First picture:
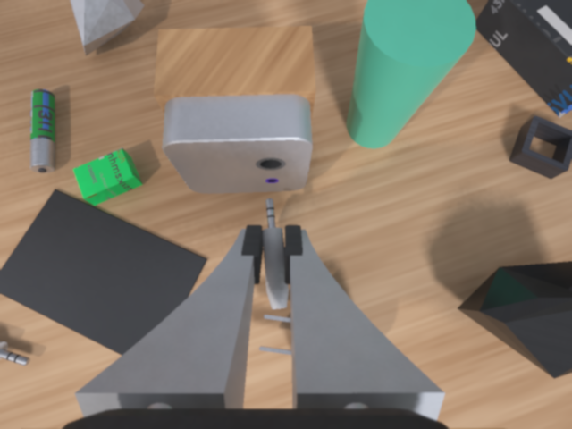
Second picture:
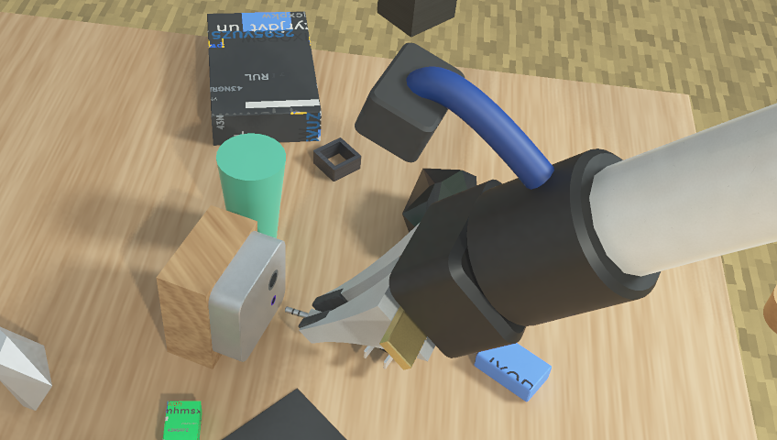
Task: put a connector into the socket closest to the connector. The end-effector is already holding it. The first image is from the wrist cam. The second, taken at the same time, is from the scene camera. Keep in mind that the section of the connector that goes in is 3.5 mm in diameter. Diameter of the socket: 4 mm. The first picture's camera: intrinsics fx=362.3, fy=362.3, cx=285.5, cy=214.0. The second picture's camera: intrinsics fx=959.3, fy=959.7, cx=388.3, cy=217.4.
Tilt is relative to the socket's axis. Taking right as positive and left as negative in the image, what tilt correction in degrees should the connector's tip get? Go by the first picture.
4°
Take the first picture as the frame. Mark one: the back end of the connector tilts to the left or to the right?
right
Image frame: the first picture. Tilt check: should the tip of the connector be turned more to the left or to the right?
right
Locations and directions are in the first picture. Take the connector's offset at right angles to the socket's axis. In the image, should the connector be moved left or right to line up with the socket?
Right
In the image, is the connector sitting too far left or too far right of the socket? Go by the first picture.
Left
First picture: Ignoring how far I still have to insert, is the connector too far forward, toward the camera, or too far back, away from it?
It's too far back.
